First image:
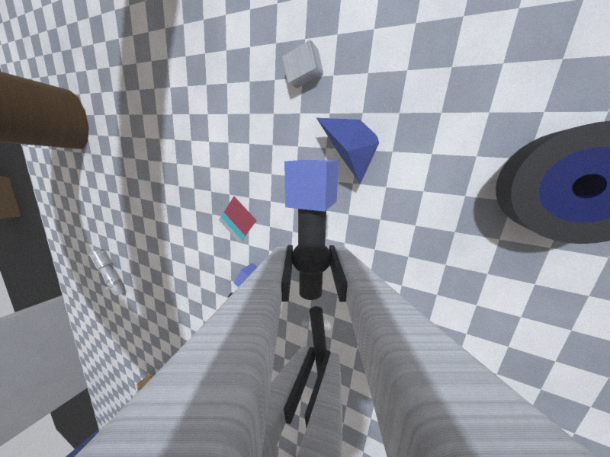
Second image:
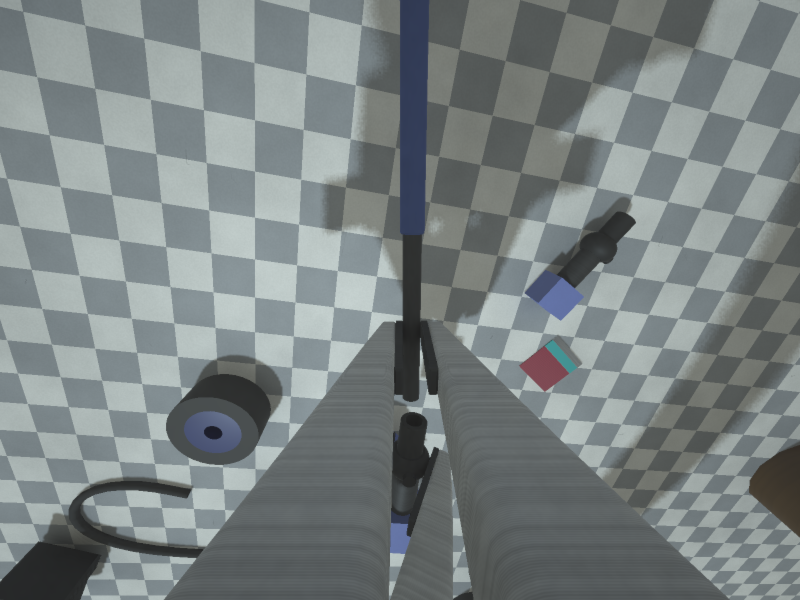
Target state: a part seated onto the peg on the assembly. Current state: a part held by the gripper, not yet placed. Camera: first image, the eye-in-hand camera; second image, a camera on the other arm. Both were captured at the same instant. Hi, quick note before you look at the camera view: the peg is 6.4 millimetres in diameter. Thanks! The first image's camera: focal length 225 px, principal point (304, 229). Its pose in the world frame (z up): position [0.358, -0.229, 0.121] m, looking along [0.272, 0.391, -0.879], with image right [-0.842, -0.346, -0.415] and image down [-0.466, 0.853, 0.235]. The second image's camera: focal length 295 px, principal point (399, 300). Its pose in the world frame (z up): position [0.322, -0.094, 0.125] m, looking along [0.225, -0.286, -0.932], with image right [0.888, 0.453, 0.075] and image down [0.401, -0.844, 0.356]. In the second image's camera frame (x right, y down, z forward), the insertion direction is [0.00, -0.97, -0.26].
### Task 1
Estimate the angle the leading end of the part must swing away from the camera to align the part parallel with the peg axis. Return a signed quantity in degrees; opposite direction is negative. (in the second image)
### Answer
2

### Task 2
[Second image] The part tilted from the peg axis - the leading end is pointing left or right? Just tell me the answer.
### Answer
Right

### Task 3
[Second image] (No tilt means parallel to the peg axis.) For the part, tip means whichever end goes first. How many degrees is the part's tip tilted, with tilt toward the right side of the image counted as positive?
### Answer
7°

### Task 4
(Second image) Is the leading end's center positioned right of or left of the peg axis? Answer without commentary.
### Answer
Right

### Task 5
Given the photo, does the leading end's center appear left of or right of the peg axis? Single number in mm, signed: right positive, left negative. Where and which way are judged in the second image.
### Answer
1

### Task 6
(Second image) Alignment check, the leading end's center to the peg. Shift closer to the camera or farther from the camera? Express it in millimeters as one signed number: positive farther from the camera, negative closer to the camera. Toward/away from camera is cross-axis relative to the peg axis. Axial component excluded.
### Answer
1

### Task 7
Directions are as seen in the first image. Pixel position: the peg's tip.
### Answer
(315, 310)

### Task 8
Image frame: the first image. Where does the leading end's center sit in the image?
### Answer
(310, 293)

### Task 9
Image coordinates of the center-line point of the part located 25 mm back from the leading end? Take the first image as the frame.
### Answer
(311, 243)

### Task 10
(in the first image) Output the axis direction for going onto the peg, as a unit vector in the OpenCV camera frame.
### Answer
[0.11, 0.94, 0.32]

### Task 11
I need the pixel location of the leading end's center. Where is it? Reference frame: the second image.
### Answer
(414, 420)

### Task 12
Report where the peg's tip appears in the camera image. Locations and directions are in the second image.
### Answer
(410, 396)

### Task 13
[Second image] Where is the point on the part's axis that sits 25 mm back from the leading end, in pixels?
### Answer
(406, 470)

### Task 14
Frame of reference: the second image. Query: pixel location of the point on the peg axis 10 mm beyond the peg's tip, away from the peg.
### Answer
(410, 419)

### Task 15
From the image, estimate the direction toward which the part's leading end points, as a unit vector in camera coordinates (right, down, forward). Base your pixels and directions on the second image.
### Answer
[0.11, -0.95, -0.29]

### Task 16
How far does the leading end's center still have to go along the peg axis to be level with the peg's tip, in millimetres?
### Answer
10 mm

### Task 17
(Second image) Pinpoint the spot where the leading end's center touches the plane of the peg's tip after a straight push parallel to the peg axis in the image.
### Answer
(414, 397)

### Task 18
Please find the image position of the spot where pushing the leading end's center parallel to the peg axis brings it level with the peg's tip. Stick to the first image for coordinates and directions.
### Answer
(312, 311)

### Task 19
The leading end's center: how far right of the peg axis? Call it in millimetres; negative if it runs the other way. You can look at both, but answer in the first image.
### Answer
-2

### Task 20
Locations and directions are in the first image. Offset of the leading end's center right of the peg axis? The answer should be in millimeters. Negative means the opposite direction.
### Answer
-2
